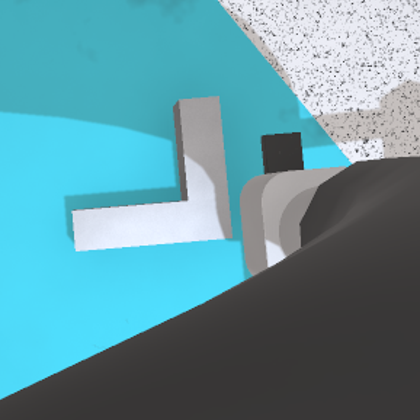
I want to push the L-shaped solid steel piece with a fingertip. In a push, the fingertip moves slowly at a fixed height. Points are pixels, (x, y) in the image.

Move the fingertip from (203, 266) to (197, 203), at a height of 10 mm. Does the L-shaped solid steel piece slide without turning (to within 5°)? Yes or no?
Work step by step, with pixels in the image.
In the image, it goes mostly up.
The center of mass is at (169, 194).
The push's line passes right of the center of mass.
Pushing up, right of the center of mass, turns it counterclockwise.
Answer: No
